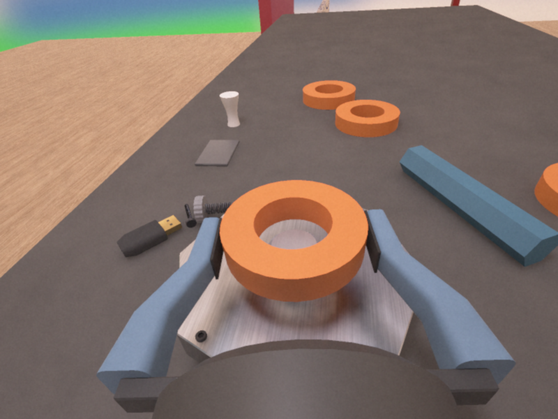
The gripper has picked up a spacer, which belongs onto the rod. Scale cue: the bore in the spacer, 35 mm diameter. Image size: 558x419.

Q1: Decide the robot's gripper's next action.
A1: It's lined up and straight, so push it straight on.
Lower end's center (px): (293,243)
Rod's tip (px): (294,244)
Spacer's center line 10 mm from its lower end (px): (293,227)
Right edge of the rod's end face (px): (317,244)
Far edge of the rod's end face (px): (293,229)
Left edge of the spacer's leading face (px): (226,246)
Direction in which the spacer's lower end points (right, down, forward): [0.07, 0.78, 0.62]
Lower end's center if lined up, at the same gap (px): (294,244)
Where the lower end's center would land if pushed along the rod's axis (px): (293,243)
